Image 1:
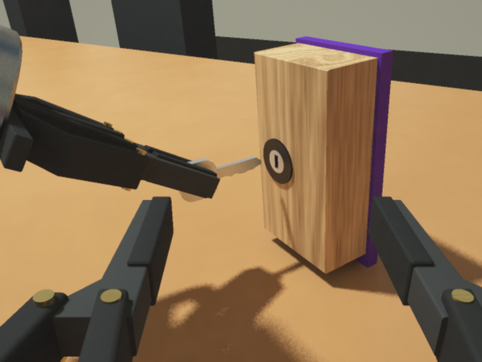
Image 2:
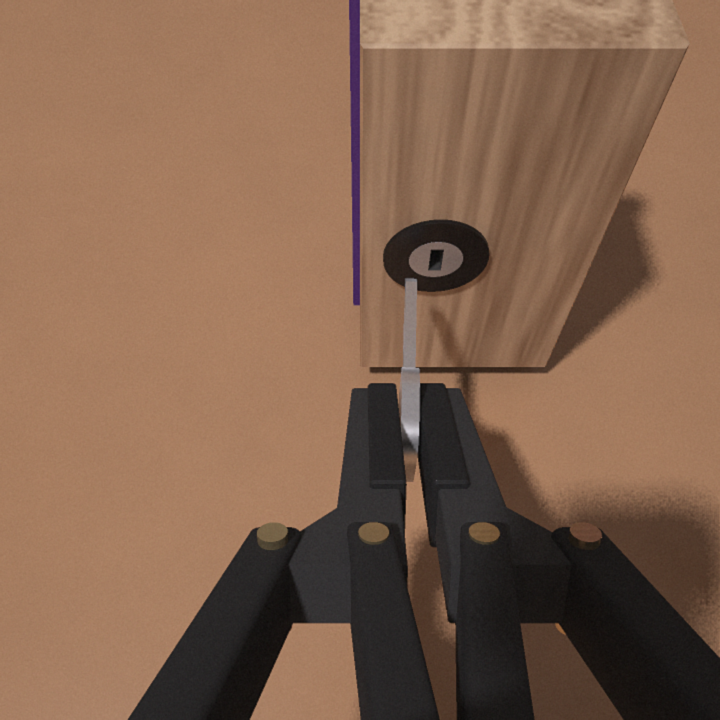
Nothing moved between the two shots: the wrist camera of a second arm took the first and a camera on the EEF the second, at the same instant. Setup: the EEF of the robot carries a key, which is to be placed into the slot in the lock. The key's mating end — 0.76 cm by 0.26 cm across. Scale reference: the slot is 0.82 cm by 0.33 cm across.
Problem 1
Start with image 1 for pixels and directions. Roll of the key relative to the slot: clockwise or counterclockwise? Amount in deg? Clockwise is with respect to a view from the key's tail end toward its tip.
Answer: 0 degrees
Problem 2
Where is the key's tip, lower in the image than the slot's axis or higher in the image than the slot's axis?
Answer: Higher
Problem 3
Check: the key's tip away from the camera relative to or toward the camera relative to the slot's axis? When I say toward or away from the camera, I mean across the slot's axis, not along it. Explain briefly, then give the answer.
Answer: Image 1: tip at [260, 161], slot at [276, 161]
Image 2: tip at [410, 281], slot at [435, 259]
Let g be the gap along the axis, d the offset away from image 1's camera, and s the offset downward in image 1
s ≈ -3.2 mm
In image 1 it looks 8.8 mm out along the axis: 0.85 g + 0.53 d = 8.8
In image 2 it looks -6.5 mm across the axis (right is positive): -0.93 d + 0.36 s = -6.5
Solving: g = 6.8 mm, d = 5.8 mm
=> Away
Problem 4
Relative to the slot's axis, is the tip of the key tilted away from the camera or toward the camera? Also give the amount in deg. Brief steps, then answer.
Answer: If it were straight, the key would be seen about 60° from end-on
It's seen about 63° from end-on
Its tail end leans 63 - 60 = 3° away from the camera, so its tip points toward the camera
=> Toward, 3 degrees
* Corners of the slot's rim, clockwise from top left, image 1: [274, 154], [277, 156], [278, 169], [275, 167]
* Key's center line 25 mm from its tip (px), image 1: [221, 173]
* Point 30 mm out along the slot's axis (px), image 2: [443, 361]
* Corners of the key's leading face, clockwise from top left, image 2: [405, 278], [416, 278], [415, 284], [405, 284]
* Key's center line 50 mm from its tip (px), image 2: [406, 470]
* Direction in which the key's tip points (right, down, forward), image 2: [0.06, -0.85, 0.52]
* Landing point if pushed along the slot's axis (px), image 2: [409, 259]
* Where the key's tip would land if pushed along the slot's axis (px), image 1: [269, 158]
